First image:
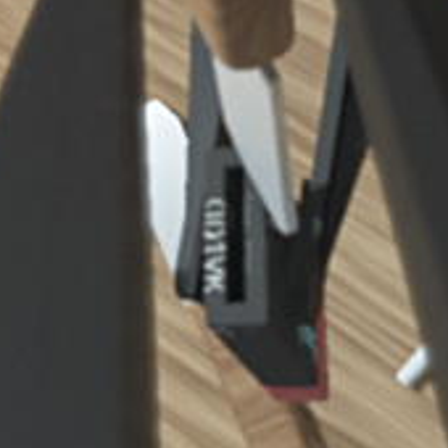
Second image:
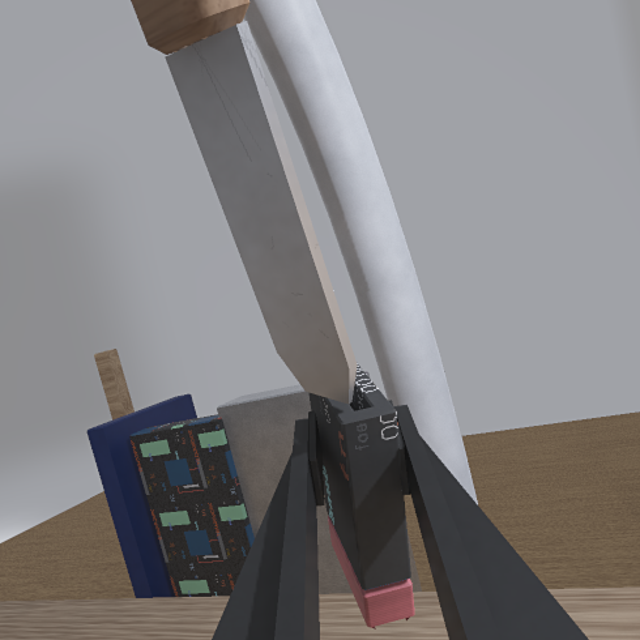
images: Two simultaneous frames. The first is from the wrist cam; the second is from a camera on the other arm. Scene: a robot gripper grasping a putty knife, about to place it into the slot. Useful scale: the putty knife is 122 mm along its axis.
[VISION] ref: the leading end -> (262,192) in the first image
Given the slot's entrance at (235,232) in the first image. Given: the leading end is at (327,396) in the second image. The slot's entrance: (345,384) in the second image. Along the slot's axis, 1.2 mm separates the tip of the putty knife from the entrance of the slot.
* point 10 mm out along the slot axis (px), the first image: (218,210)
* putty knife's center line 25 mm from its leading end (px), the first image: (253,128)
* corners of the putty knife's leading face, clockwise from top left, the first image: (242,161), (247,158), (283,224), (278,227)
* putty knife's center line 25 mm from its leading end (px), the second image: (283,268)
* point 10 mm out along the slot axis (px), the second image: (339,335)
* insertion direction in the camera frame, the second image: [0.15, 0.89, 0.42]
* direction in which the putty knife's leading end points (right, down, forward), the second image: [0.32, 0.84, 0.44]
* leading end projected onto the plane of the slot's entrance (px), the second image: (328,402)
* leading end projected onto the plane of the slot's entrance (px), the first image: (264,195)

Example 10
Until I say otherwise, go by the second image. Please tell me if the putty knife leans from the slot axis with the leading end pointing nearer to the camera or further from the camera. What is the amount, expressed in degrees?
2.6° further

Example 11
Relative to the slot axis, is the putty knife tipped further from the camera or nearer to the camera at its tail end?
nearer

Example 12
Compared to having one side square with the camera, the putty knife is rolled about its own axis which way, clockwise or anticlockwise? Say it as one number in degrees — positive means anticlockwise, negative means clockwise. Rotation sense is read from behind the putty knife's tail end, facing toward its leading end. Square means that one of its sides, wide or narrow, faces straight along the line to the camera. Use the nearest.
32.7

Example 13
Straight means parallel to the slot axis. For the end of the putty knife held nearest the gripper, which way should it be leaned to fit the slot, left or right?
right

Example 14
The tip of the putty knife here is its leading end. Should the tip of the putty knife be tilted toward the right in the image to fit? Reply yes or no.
no

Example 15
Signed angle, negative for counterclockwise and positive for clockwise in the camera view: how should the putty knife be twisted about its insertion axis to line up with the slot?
26.6°

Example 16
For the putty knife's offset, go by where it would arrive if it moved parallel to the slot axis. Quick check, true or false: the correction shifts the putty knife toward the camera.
False
